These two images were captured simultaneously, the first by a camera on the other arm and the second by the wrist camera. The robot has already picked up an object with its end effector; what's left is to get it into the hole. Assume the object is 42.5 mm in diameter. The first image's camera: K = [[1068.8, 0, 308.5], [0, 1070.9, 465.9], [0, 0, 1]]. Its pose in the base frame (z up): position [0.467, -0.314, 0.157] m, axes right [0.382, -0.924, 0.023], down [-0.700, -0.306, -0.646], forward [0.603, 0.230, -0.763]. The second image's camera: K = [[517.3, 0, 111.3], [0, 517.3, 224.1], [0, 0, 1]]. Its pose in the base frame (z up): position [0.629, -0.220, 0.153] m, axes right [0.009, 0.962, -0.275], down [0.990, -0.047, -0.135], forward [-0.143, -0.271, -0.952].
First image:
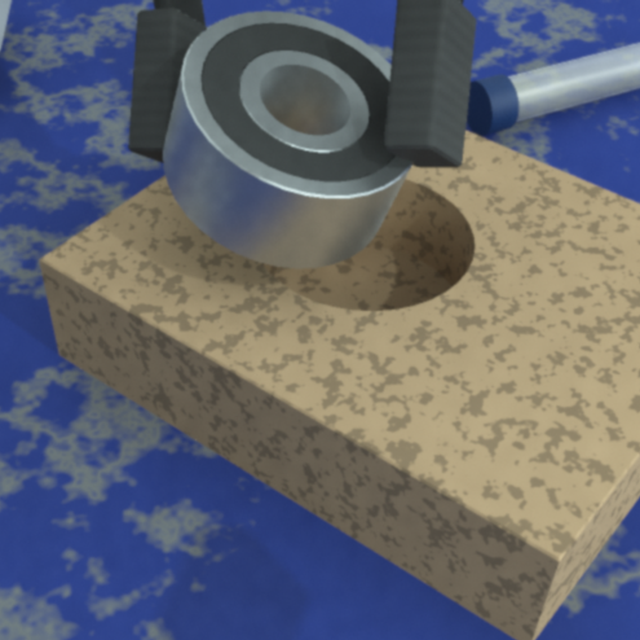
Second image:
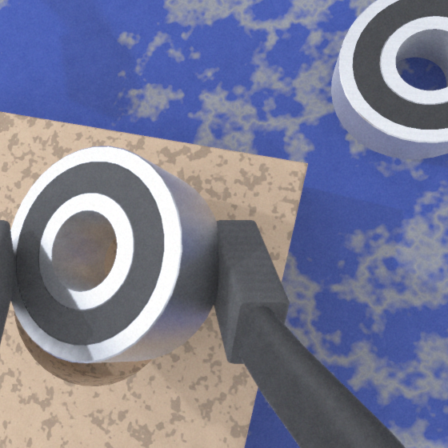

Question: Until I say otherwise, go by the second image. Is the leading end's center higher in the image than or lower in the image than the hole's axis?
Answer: higher
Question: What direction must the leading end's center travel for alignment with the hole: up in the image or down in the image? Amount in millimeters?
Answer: down, 9.7 mm
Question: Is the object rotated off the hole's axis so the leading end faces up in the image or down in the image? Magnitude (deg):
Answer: down, 2°
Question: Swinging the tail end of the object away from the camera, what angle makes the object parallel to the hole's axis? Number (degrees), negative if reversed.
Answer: -19
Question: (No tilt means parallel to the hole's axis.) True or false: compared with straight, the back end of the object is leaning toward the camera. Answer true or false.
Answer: false
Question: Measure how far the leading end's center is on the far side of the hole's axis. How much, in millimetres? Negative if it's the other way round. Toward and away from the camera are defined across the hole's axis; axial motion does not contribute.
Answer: -14.3
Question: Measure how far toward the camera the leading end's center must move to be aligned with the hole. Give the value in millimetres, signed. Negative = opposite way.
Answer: -14.3
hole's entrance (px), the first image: (364, 237)
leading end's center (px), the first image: (277, 175)
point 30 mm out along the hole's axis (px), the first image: (375, 98)
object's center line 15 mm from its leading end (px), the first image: (299, 115)
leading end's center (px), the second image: (133, 262)
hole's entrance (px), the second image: (89, 299)
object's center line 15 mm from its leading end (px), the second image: (94, 253)
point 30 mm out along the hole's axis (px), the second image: (43, 299)
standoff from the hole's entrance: 14.9 mm
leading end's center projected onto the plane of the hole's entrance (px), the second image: (147, 266)
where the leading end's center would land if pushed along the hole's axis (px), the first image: (277, 240)
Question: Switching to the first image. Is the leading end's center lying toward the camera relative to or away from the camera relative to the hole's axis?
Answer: toward
